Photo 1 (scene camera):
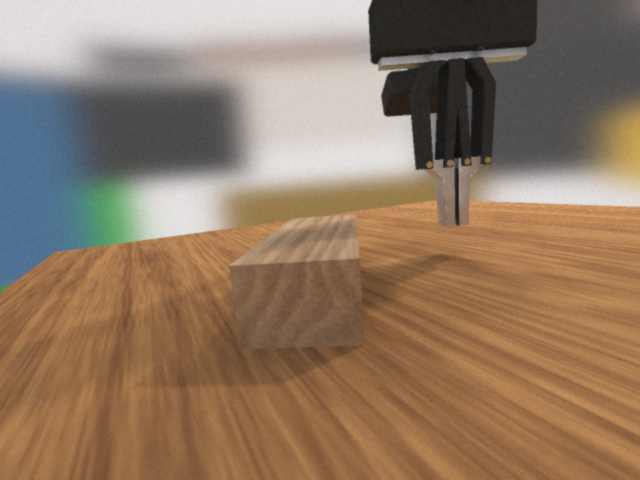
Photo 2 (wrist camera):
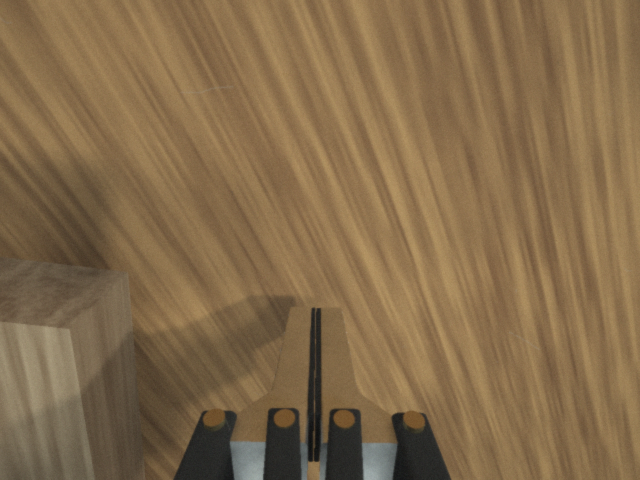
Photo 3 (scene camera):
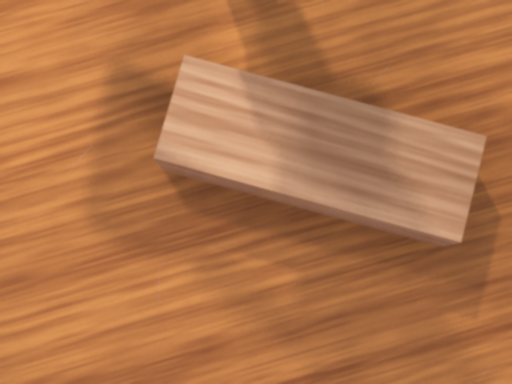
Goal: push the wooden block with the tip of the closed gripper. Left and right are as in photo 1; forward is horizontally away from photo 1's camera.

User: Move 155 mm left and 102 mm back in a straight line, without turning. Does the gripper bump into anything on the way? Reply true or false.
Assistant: true
